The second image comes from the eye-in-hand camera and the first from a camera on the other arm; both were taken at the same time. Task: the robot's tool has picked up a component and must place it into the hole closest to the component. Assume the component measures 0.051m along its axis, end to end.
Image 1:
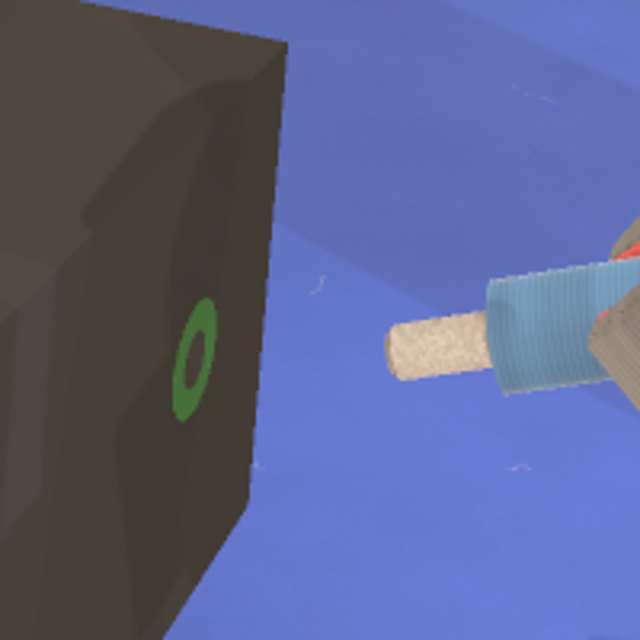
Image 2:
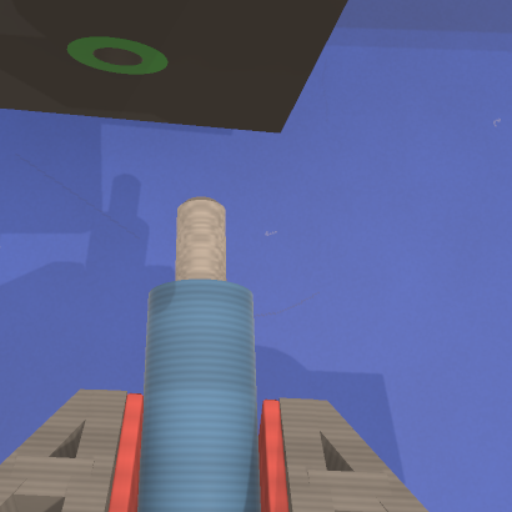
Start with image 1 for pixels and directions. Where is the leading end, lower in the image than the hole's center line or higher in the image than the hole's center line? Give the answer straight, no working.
Higher

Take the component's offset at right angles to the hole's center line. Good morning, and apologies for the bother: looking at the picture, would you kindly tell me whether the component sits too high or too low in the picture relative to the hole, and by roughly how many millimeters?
Too high, by 4.8 mm

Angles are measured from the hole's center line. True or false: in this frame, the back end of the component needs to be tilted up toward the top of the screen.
False

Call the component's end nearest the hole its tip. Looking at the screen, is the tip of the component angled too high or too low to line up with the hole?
Too low

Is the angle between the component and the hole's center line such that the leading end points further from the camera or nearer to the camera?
Further

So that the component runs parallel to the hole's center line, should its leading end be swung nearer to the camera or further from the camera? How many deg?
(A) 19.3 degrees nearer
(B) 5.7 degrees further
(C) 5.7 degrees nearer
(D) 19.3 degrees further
C

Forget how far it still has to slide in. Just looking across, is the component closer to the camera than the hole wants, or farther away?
farther away
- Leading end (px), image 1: (390, 353)
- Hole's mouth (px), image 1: (194, 359)
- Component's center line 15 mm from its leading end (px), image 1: (539, 331)
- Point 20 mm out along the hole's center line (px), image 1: (396, 407)
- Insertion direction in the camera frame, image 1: [-0.95, -0.25, 0.18]
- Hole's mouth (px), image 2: (117, 56)
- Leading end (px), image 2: (201, 204)
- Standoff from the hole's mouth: 16.4 mm
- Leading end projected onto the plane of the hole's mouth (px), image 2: (214, 67)
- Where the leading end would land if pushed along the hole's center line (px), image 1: (233, 317)
